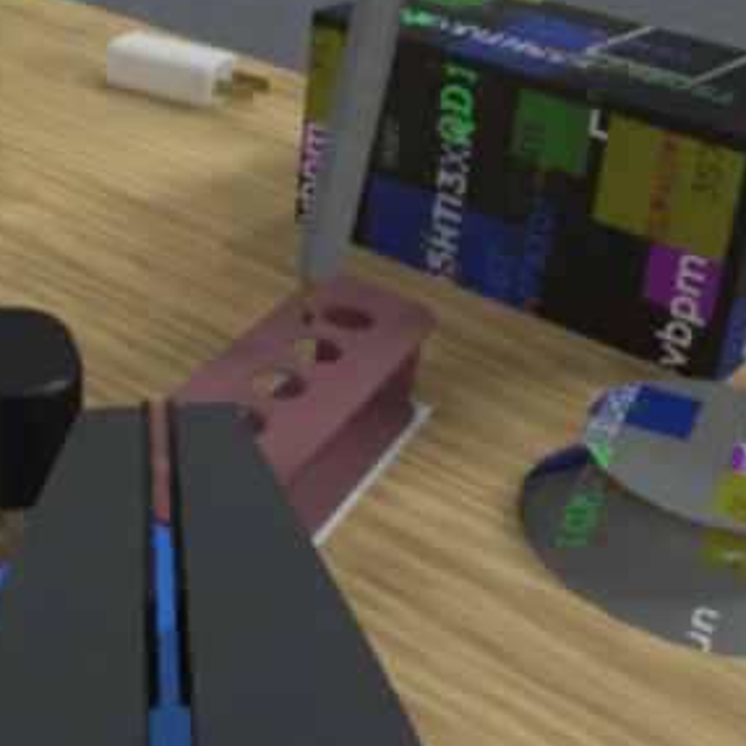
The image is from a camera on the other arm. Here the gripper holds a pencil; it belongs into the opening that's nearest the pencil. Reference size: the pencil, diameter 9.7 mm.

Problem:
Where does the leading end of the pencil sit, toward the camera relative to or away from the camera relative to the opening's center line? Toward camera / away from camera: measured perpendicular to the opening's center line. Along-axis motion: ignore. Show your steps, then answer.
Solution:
Leading end at (306, 324), opening at (314, 347)
Gap along the axis ≈ 6.9 mm
Pushed straight in, it lands at (301, 351)
Its miss has a component of 6.7 px toward the camera
Scale that way ≈ 2.27 px/mm
Offset = 6.7 / 2.27 = 3.0 mm
So: toward
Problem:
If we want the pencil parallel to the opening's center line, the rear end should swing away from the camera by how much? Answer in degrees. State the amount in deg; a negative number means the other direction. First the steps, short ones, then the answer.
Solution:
If it were straight, the pencil would be seen about 61° from end-on
It's seen about 58° from end-on
Its rear end leans 61 - 58 = 3° toward the camera, so its leading end points away from the camera
So: 3
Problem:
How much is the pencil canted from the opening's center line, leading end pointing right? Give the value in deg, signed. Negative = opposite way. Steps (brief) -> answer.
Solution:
Leading end at (306, 324)
50 mm back along its center line: (353, 117)
If it were straight, that would be at (343, 111)
The difference has a component of 11.1 px right
At about 4.97 px/mm, that's 11.1 / 4.97 = 2.2 mm
Its rear end leans asin(2.2 / 50) = 3° that way, so its leading end points left
So: -3
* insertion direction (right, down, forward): [-0.14, 0.87, 0.47]
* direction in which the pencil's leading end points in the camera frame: [-0.18, 0.84, 0.52]
